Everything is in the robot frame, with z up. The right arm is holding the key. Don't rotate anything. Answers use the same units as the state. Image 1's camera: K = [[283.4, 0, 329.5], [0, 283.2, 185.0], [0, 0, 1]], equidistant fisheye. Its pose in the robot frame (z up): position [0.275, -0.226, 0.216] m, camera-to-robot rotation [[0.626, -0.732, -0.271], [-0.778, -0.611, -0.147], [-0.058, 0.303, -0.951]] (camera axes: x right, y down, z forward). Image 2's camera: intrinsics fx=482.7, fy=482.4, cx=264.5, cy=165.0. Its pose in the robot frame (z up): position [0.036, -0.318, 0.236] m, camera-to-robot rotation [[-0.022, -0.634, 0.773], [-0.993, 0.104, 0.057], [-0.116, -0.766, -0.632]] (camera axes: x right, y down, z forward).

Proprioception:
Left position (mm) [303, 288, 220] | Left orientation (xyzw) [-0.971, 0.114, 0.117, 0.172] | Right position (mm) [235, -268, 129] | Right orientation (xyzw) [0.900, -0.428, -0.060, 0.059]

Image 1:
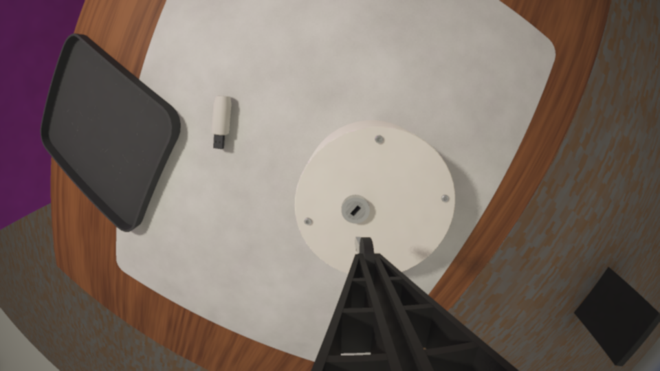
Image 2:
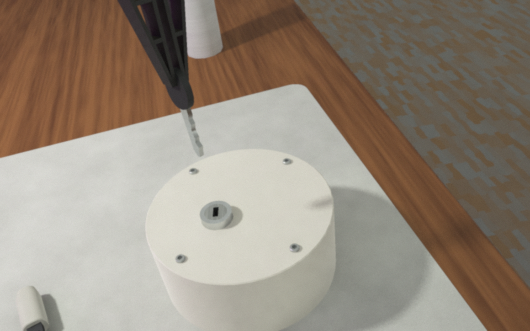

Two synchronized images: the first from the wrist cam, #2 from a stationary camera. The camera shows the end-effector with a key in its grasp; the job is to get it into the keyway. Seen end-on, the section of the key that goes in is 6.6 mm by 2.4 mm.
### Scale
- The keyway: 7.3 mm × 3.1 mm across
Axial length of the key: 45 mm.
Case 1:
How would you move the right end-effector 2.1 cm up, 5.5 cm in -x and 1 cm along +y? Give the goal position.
[180, -258, 150]
